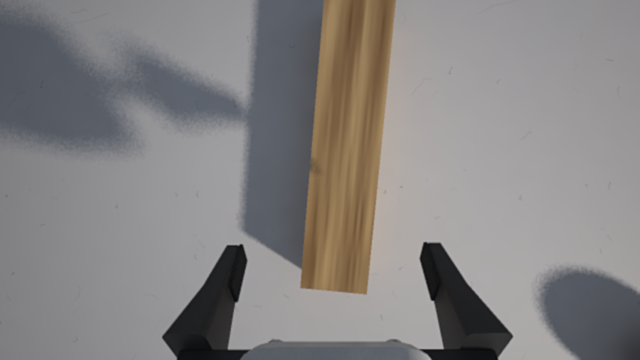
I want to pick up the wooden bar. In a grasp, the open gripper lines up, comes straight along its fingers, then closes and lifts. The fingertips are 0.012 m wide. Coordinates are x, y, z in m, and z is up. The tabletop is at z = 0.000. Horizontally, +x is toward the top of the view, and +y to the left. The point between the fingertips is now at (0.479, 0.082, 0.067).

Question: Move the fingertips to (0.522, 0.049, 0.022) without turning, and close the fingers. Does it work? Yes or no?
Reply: No
